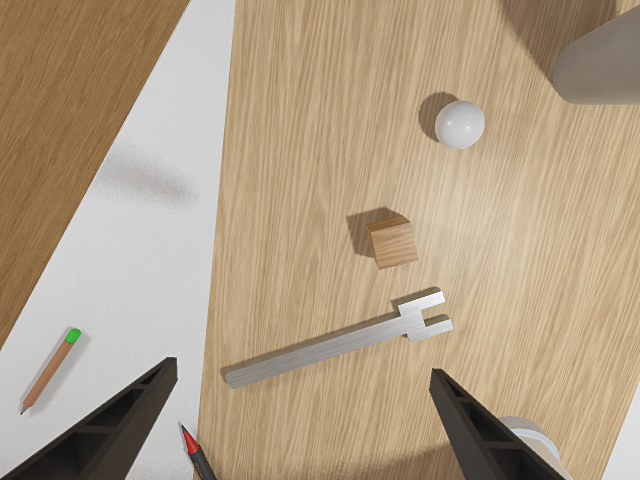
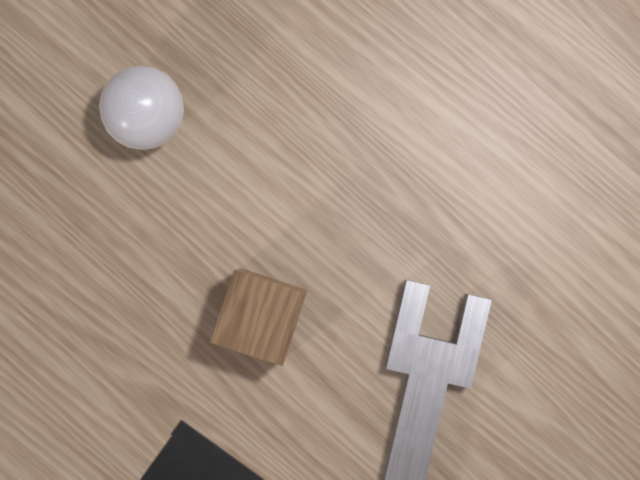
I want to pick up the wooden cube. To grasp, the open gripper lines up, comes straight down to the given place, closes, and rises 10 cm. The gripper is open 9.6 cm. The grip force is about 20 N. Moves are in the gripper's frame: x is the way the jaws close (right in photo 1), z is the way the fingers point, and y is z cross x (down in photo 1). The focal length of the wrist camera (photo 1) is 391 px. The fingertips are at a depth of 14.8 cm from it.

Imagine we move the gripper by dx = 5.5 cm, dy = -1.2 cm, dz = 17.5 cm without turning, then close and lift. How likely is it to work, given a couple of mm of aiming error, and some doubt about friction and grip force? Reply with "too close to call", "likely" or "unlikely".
likely
